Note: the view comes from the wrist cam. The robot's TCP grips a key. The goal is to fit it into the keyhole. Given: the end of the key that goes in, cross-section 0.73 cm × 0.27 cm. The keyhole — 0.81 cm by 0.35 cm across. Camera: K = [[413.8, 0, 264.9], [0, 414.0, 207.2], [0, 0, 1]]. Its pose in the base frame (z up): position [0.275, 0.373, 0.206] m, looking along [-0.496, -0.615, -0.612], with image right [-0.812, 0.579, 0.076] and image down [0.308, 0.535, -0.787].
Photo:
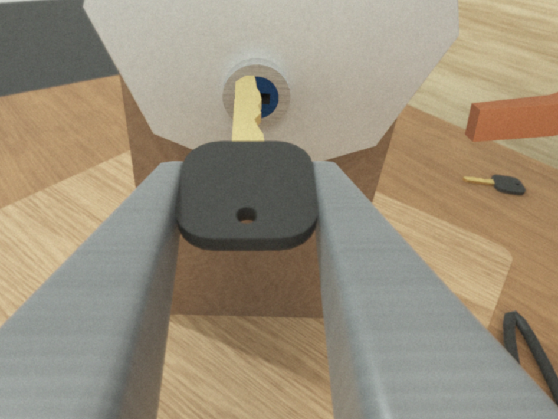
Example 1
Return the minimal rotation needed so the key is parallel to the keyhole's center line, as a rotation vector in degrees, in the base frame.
[8, -6, 0]

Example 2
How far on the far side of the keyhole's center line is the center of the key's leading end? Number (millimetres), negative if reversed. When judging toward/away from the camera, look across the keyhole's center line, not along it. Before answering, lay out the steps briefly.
Tip at x=250, y=80, keyhole at x=256, y=98
Gap along the axis ≈ 9.4 mm
Pushed straight in, it lands at x=250, y=67
Its miss has a component of 30.4 px closer to the camera
Scale that way ≈ 3.34 px/mm
Offset = 30.4 / 3.34 = 9.1 mm
So: -9.1

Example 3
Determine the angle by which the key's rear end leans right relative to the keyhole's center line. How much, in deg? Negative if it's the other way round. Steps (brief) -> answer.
Tip at x=250, y=80
50 mm back along its center line: x=246, y=224
If it were straight, that would be at x=249, y=189
The difference has a component of 3.0 px left
At about 5.61 px/mm, that's 3.0 / 5.61 = 0.5 mm
Its rear end leans asin(0.5 / 50) = 1° that way, so its tip points right
So: -1

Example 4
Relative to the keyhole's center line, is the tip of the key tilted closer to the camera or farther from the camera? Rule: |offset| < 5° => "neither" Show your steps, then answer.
Tip at x=250, y=80
50 mm back along its center line: x=246, y=224
If it were straight, that would be at x=249, y=189
The difference has a component of 38.5 px farther from the camera
At about 4.42 px/mm, that's 38.5 / 4.42 = 8.7 mm
Its rear end leans asin(8.7 / 50) = 10° that way, so its tip points closer to the camera
So: closer

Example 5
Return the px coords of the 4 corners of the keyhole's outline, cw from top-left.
x=243, y=91, x=270, y=93, x=269, y=104, x=242, y=102

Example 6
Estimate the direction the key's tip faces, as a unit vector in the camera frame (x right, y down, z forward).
[-0.01, -0.74, 0.67]

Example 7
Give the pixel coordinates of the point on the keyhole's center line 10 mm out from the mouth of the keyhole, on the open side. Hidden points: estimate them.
x=256, y=112

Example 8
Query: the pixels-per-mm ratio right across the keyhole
3.4
